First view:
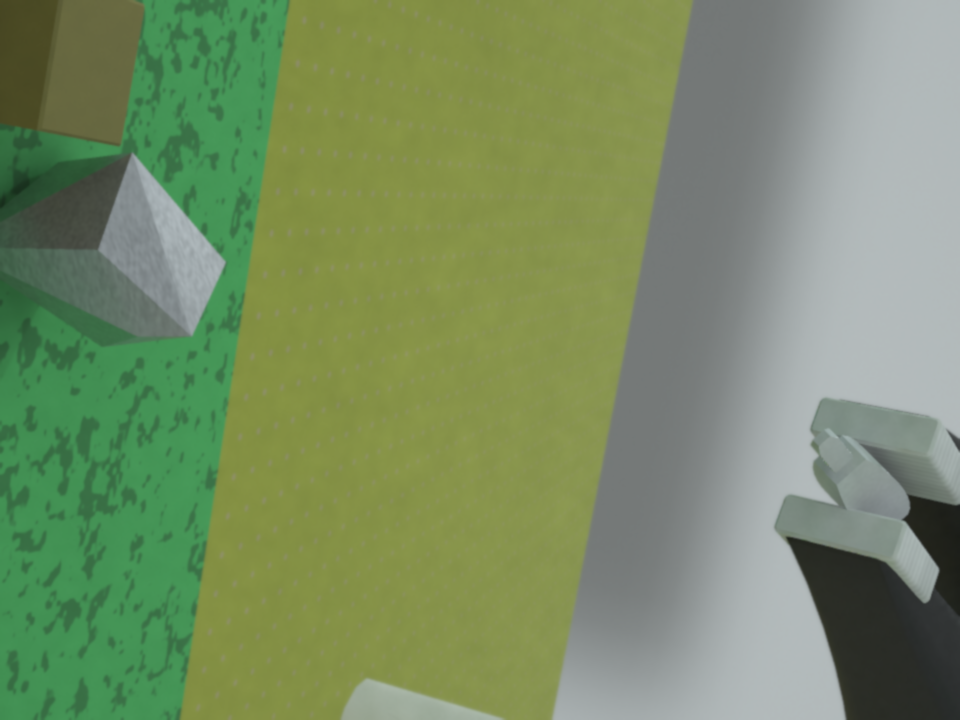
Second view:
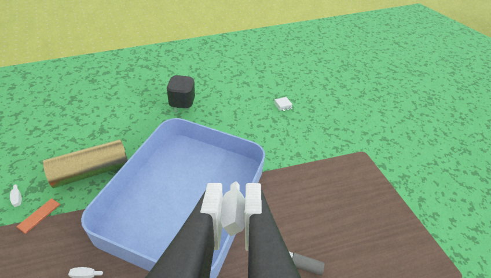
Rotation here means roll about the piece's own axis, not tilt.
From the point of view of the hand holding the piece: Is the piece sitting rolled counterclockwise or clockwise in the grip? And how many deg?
counterclockwise, 31°

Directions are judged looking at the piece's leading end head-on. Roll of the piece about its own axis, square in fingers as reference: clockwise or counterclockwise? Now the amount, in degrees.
clockwise, 31°

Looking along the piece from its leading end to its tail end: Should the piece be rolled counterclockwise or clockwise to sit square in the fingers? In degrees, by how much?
counterclockwise, 31°
